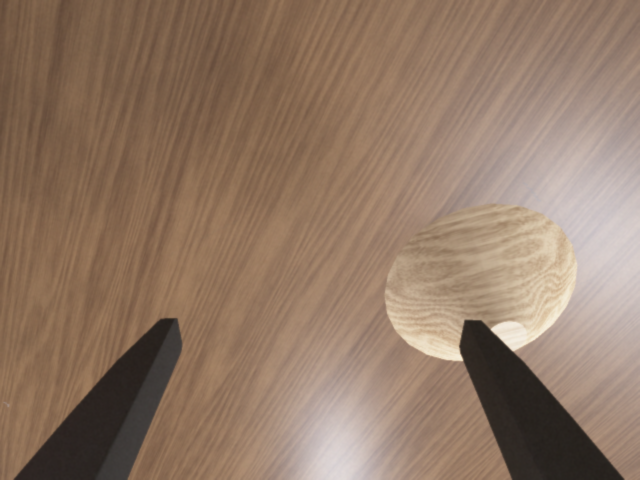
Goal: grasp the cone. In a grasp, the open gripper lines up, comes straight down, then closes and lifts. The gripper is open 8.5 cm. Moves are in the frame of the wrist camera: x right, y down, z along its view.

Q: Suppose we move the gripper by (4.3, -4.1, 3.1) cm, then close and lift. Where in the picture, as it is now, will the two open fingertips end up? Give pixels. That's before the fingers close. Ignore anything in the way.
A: (321, 203) and (547, 204)

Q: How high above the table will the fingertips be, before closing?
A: 0.9 cm

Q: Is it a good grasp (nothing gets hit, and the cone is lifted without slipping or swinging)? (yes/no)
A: no
